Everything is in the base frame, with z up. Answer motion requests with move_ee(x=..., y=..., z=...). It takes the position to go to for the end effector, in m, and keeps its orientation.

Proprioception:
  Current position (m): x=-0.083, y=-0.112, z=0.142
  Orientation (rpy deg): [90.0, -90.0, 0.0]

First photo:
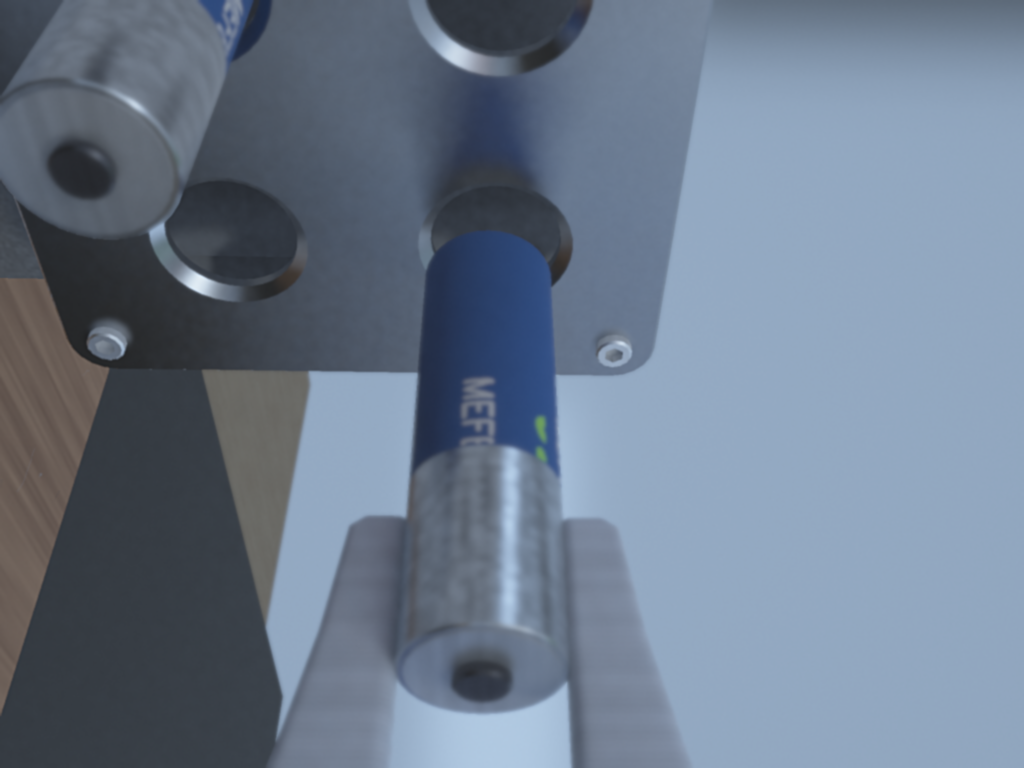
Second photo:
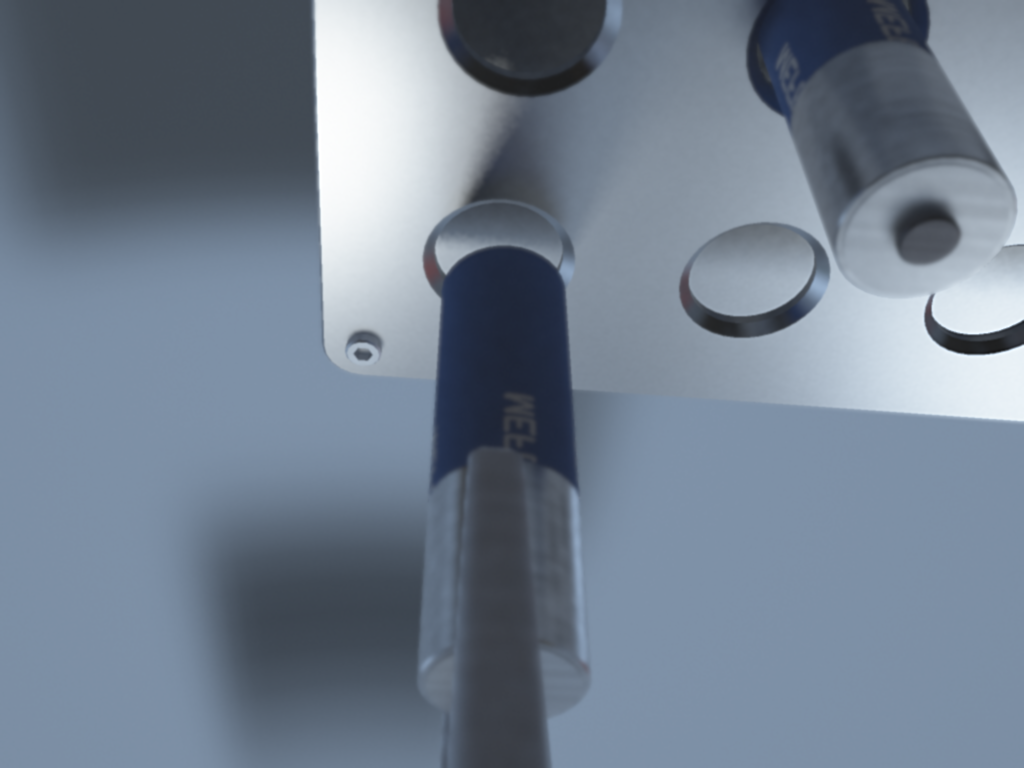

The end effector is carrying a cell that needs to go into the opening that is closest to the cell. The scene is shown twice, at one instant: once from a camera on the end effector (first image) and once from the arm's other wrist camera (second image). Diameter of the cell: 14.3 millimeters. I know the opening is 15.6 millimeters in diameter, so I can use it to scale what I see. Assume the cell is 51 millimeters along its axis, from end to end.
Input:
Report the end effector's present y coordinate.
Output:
-0.112
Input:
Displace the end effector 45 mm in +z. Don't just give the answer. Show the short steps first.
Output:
Now at x=-0.083, y=-0.112, z=0.142
Move by x=0.000, y=0.000, z=0.045
x: -0.083 + 0.000 = -0.083
y: -0.112 + 0.000 = -0.112
z: 0.142 + 0.045 = 0.187
Answer: move_ee(x=-0.083, y=-0.112, z=0.187)
